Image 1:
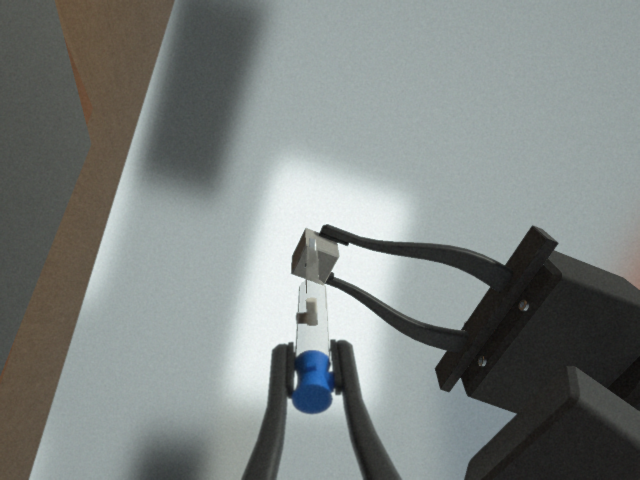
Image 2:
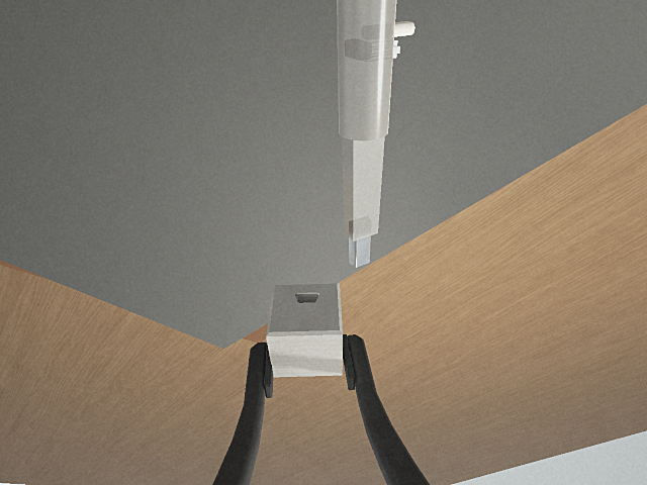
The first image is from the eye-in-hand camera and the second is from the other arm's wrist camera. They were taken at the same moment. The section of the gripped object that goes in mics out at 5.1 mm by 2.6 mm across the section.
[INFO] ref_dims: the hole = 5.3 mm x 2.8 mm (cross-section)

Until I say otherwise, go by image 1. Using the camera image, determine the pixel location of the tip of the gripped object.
[312, 243]

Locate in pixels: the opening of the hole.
[309, 263]

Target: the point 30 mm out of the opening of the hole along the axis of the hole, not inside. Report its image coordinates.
[311, 307]

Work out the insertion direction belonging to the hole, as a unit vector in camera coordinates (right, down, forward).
[-0.06, -0.47, 0.88]

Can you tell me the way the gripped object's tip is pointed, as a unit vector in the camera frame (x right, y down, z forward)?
[-0.03, -0.48, 0.88]

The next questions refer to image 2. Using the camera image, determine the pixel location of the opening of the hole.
[307, 297]

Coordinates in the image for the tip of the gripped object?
[360, 262]

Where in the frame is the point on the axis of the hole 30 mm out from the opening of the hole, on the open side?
[298, 185]

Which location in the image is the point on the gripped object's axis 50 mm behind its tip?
[366, 12]

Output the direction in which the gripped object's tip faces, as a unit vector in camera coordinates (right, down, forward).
[0.03, 0.80, 0.60]

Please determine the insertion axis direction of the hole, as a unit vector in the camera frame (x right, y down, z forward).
[0.02, 0.79, 0.62]

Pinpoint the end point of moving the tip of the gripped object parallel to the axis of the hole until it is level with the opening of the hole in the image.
[359, 283]

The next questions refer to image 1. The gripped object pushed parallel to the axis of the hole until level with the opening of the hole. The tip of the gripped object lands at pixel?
[312, 235]

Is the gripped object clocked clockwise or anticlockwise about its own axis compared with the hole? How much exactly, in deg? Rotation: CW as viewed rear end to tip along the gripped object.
anticlockwise, 26 deg

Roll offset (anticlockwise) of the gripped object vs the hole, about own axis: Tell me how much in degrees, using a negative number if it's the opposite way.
+26

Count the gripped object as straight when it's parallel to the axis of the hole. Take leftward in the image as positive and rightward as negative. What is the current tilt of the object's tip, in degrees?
-2°

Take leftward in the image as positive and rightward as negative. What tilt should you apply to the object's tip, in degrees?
2°

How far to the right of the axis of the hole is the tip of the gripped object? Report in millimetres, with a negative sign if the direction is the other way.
+2

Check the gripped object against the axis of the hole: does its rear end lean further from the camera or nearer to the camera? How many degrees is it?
0 deg

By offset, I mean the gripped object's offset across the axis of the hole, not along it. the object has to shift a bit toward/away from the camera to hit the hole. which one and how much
away, 13 mm

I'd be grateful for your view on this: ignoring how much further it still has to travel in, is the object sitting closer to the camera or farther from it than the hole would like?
closer
